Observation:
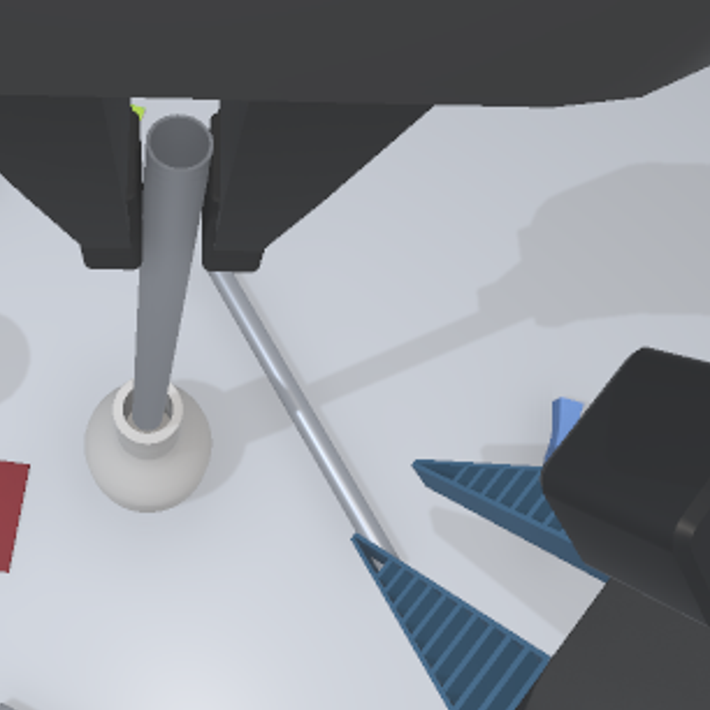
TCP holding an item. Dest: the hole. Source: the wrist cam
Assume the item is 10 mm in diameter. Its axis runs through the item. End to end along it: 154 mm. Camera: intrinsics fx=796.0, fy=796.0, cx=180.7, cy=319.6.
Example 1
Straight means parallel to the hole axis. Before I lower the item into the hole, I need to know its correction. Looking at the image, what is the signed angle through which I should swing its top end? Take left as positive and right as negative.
1.9°
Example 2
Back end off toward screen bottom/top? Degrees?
Toward screen top, 2.3°
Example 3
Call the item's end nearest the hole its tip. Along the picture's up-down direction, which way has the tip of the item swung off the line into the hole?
Downward
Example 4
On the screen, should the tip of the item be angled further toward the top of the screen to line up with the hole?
Yes
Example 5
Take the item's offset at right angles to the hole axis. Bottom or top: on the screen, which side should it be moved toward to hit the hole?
top
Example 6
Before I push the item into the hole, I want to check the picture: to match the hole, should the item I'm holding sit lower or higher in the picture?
higher
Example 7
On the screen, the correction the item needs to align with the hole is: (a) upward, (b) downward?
(a) upward
